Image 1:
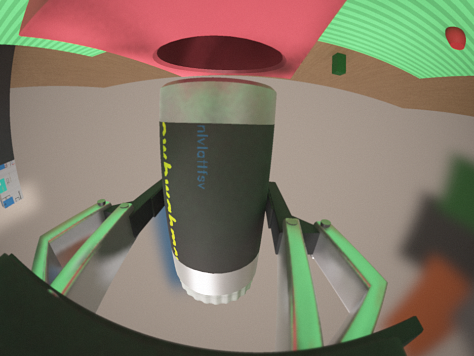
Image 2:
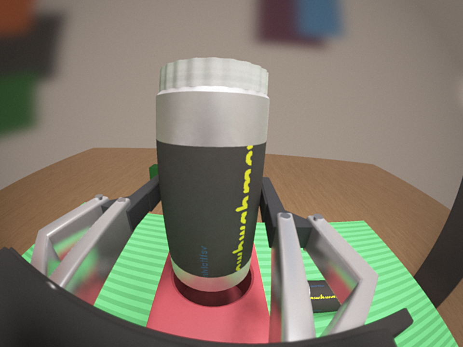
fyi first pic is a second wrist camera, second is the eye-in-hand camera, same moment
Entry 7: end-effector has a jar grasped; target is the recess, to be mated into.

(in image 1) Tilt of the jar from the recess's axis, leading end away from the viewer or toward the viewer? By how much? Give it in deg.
0 degrees
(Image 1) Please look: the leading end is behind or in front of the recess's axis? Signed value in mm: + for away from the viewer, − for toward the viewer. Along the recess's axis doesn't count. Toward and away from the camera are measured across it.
-1.9
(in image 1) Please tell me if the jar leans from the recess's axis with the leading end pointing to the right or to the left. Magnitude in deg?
0 degrees
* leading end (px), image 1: [218, 87]
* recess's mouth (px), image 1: [219, 60]
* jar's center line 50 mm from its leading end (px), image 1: [215, 177]
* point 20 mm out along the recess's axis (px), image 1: [217, 95]
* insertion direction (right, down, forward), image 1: [0.05, -0.94, -0.33]
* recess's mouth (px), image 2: [212, 272]
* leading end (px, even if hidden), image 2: [211, 261]
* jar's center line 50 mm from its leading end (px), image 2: [210, 208]
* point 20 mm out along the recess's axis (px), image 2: [212, 256]
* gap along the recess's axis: 15.6 mm
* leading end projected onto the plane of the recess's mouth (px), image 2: [211, 274]
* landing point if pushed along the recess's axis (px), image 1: [220, 59]
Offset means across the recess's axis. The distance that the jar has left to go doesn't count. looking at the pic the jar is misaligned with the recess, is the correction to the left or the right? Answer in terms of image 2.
to the right
